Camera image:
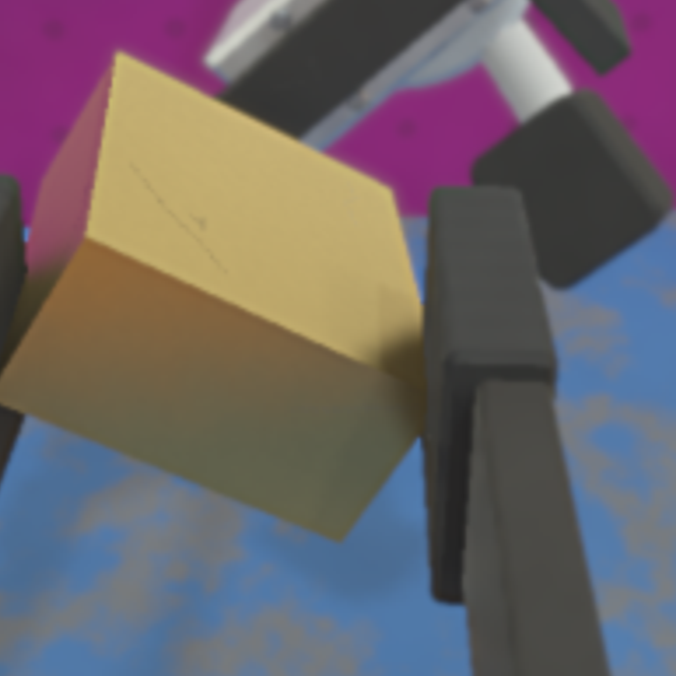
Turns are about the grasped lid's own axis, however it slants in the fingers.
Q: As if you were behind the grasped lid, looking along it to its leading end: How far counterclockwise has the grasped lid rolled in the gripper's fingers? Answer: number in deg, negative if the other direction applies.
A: -30
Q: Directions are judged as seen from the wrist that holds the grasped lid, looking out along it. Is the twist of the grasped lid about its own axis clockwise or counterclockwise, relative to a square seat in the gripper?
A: clockwise
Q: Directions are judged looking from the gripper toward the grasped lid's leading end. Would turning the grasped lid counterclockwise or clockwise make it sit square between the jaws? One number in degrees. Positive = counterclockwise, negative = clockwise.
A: 30
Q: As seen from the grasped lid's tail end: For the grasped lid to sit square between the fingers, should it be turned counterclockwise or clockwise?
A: counterclockwise
